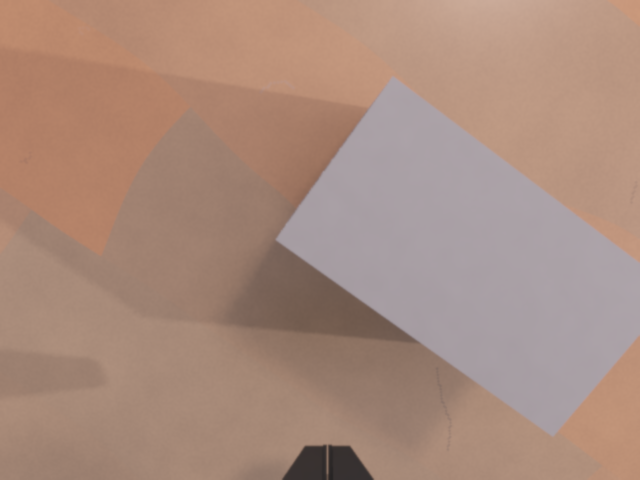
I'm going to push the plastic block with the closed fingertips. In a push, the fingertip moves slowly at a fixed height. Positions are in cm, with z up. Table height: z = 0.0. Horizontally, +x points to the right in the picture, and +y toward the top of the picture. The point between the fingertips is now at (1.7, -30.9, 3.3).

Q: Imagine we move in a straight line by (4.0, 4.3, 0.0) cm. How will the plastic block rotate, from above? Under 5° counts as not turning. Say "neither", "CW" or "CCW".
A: CCW

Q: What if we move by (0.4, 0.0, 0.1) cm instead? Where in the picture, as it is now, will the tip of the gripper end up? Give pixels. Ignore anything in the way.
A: (346, 459)

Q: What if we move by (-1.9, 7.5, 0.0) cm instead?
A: (234, 107)

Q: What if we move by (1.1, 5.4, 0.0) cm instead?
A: (380, 211)
